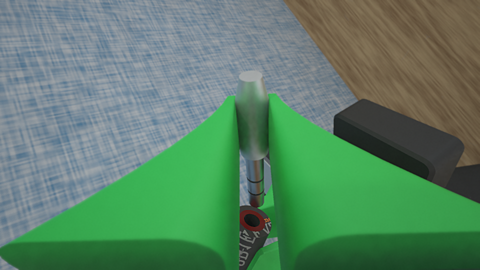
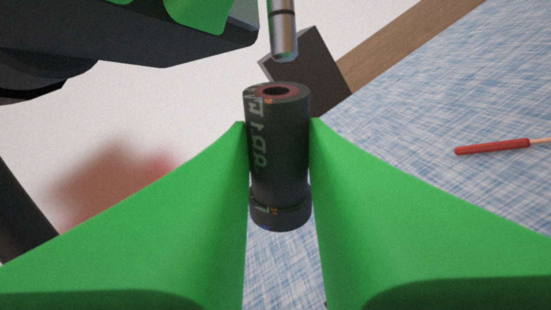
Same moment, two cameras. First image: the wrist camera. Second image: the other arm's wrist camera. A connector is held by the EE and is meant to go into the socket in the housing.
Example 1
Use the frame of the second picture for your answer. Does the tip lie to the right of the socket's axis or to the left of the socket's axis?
Right
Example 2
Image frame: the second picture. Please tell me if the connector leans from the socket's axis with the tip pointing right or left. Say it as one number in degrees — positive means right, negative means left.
3.1
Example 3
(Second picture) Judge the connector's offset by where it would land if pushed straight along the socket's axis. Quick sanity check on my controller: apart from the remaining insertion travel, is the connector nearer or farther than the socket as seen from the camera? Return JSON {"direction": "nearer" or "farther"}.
{"direction": "nearer"}
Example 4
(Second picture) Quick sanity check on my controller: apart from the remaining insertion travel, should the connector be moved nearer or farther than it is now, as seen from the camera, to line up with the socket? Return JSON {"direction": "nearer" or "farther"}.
{"direction": "farther"}
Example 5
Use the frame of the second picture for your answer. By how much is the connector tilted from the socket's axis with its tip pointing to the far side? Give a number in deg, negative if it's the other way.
-23.9
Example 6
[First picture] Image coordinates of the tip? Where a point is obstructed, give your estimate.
(256, 202)
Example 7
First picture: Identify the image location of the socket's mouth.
(252, 220)
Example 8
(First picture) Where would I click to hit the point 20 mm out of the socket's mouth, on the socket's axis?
(267, 182)
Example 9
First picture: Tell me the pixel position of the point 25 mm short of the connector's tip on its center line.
(254, 160)
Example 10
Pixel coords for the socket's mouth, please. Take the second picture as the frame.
(276, 91)
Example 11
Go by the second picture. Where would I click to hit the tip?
(284, 60)
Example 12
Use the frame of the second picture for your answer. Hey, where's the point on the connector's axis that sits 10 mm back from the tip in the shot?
(281, 14)
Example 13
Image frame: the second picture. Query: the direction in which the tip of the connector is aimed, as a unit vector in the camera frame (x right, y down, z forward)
[0.09, 0.99, 0.12]
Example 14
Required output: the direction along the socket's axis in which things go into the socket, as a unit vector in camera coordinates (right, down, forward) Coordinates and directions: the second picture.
[0.04, 0.86, 0.52]
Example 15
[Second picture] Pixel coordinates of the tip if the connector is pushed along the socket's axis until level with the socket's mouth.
(285, 92)
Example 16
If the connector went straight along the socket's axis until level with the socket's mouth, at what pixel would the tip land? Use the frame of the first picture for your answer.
(251, 215)
